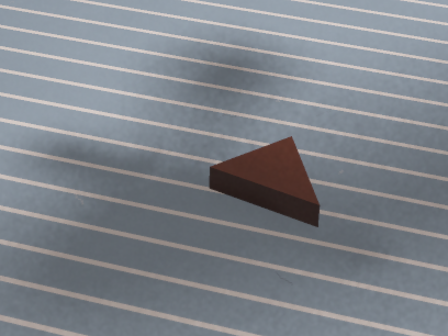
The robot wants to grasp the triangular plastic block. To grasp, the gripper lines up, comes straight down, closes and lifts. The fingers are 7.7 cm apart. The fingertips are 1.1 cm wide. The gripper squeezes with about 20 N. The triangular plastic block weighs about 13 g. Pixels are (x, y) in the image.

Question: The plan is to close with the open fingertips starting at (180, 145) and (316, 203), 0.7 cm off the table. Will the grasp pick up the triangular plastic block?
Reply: No.
